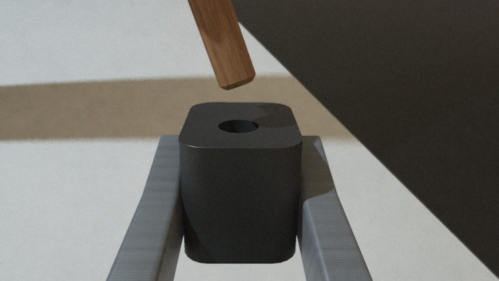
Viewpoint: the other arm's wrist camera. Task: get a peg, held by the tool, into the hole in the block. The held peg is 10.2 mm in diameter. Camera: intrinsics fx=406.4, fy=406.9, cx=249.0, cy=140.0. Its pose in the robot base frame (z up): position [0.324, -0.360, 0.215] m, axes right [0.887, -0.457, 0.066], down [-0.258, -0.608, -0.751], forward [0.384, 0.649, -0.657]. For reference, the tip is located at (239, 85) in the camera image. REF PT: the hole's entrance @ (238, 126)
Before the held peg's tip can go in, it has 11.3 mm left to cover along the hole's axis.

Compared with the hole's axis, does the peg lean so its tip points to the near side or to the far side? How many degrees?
8.3 degrees to the near side
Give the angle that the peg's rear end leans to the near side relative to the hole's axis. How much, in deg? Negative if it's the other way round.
-8.3
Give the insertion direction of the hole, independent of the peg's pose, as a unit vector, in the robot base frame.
[-0.11, -0.33, -0.94]
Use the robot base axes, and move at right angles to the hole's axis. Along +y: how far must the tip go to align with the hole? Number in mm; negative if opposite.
0
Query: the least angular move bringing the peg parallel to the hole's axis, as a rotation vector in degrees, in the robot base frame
[16, 13, -7]
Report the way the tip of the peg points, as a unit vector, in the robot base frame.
[0.14, -0.57, -0.81]
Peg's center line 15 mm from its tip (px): (219, 29)
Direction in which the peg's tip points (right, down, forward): [0.33, 0.92, 0.22]
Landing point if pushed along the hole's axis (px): (239, 126)
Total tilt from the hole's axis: 21.6 degrees
